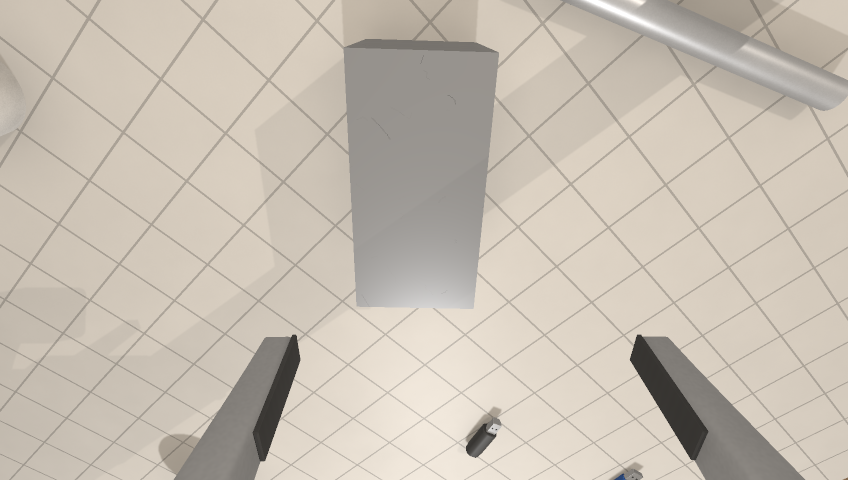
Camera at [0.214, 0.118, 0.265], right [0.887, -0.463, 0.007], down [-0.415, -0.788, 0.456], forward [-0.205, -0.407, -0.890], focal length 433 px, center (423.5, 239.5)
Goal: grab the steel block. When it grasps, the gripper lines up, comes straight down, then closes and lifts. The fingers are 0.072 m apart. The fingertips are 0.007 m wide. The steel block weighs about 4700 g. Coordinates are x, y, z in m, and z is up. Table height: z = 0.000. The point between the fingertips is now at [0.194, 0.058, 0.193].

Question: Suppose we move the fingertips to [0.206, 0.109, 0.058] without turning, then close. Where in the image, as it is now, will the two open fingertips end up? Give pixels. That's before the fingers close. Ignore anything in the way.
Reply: [330, 46] and [495, 47]

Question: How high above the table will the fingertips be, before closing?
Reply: 0.058 m

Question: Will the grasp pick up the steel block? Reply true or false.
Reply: false

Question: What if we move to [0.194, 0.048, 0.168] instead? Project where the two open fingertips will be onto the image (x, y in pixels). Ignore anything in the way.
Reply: [342, 310] and [602, 310]

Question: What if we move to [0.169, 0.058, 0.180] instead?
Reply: [230, 347] and [513, 347]

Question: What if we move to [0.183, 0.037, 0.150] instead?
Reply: [341, 311] and [560, 311]

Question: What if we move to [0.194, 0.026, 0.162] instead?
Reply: [383, 349] and [616, 349]

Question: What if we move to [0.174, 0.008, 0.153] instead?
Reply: [360, 387] and [564, 387]
